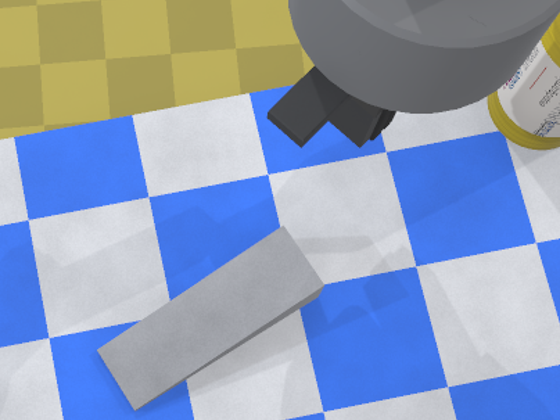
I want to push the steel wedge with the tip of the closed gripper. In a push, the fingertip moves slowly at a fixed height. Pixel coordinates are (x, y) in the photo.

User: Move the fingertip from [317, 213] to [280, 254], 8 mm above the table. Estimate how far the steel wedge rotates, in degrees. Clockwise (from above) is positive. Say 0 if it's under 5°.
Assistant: 0
